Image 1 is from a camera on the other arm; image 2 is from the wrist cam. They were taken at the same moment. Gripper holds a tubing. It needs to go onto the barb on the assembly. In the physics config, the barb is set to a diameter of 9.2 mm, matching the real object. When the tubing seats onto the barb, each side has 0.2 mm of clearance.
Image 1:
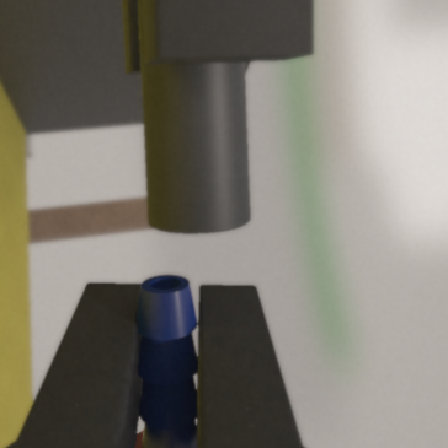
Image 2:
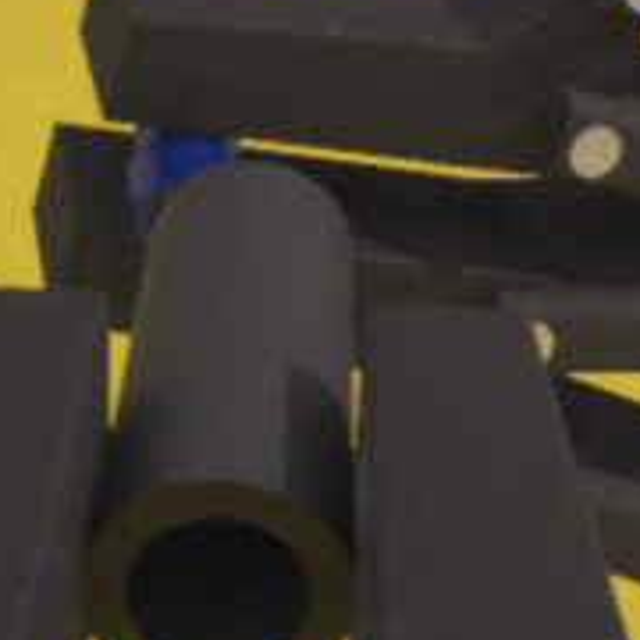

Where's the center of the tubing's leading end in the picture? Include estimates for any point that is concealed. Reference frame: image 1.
(199, 221)

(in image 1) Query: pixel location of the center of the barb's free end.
(165, 283)

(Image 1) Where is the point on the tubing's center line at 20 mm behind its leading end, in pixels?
(193, 76)

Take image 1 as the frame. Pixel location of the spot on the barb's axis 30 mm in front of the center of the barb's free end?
(158, 78)

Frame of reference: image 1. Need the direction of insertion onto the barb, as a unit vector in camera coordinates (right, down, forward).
[0.03, 1.00, 0.08]

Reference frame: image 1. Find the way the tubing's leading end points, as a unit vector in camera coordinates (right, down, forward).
[0.04, 1.00, 0.03]

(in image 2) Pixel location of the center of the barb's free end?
(180, 221)

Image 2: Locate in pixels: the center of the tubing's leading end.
(251, 248)

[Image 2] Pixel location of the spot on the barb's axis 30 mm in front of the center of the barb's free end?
(157, 492)

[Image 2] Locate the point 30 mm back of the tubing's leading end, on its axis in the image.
(221, 564)

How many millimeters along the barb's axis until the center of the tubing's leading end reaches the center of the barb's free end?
10 mm

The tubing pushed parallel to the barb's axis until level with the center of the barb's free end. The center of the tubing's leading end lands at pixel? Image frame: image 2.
(251, 174)

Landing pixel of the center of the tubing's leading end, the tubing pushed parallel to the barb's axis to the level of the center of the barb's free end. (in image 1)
(201, 294)

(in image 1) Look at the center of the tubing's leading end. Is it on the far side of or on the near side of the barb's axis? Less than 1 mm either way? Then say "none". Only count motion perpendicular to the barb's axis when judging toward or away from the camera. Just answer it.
near side

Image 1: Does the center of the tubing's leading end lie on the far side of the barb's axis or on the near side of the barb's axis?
near side

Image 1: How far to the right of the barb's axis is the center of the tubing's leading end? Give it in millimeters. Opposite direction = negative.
+5

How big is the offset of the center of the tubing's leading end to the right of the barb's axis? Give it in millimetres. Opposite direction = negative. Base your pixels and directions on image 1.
+5

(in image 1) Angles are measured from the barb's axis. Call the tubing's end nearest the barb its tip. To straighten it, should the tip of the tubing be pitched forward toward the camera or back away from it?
The tip should be pitched back away from the camera.

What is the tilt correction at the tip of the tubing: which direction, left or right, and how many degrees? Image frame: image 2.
Left, 3°

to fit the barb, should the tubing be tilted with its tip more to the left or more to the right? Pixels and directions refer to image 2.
left
